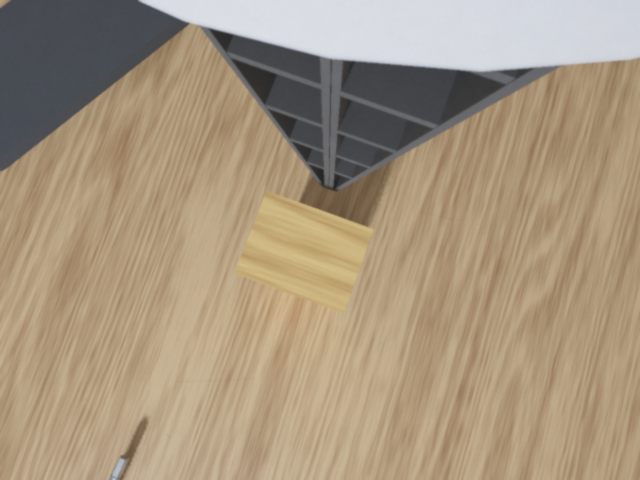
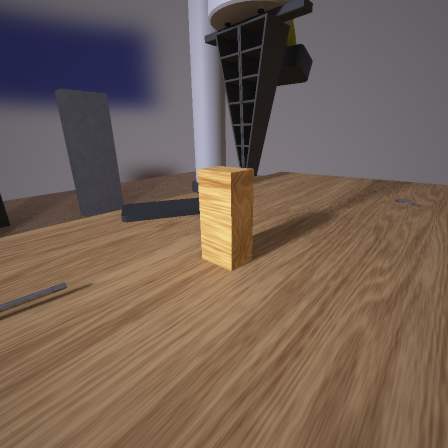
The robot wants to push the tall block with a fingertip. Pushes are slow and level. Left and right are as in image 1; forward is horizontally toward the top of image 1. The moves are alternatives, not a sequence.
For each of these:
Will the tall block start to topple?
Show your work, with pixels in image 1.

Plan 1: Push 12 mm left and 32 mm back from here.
Center of mass: [308, 259]
Path: [336, 168] to [306, 250]
The push is 78 mm up, and the edge of the base is 15 mm past the center of mass.
Tipping takes table friction over about 0.2, and most tables have more.
Answer: Yes

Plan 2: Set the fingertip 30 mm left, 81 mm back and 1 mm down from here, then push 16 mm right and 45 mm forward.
Center of mass: [308, 259]
Path: [256, 385] to [302, 262]
The push is 77 mm up, and the edge of the base is 15 mm past the center of mass.
Tipping takes table friction over about 0.2, and most tables have more.
Answer: Yes
